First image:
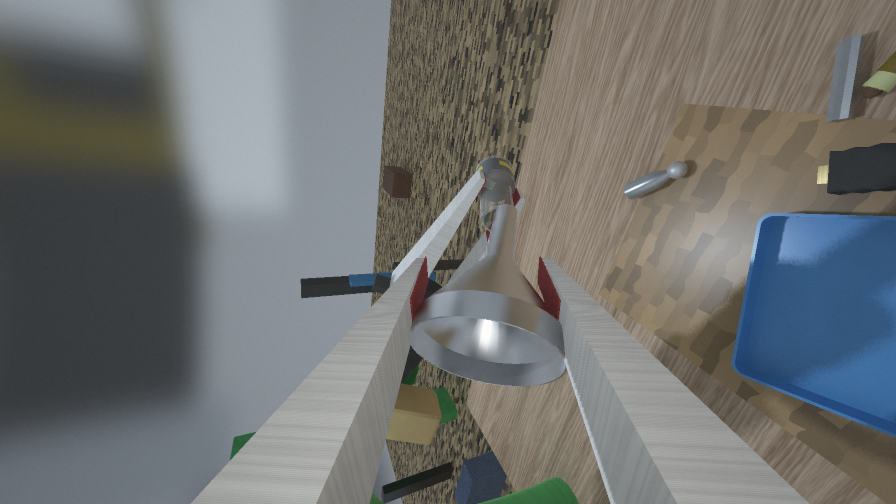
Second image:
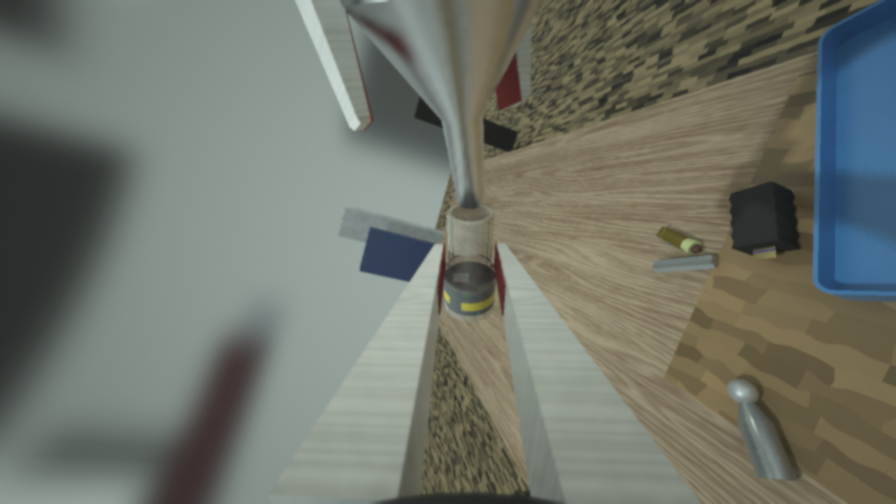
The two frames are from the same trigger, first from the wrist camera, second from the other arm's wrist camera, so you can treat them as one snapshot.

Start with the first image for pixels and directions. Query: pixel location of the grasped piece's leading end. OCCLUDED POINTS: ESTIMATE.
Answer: [506, 212]
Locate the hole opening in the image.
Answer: [497, 220]
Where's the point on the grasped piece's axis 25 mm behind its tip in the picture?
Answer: [501, 245]
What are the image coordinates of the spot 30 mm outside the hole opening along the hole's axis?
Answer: [500, 258]
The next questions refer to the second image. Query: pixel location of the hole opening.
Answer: [470, 212]
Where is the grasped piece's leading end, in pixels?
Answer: [471, 201]
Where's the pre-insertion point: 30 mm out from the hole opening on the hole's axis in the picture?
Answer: [471, 138]
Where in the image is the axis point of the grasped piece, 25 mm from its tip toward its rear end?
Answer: [465, 146]
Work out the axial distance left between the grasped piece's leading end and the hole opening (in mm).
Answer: 1.2
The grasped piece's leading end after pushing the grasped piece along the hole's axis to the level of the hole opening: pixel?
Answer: [471, 203]
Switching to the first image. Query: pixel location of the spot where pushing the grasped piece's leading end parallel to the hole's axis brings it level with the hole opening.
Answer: [506, 210]
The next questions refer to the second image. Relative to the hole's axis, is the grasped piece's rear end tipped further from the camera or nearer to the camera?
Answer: Nearer
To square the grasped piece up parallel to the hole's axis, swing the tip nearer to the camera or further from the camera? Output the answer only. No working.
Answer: Nearer
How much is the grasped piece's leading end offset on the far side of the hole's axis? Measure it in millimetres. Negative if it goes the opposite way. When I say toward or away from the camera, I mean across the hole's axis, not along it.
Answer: 7.9
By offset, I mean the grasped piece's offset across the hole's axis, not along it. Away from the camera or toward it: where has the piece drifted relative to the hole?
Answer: Away from it
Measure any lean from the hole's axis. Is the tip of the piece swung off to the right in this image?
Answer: Yes.
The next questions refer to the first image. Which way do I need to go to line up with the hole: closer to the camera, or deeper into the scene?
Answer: Deeper into the scene.
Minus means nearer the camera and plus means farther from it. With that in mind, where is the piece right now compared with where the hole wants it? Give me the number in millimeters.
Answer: -6.0 mm
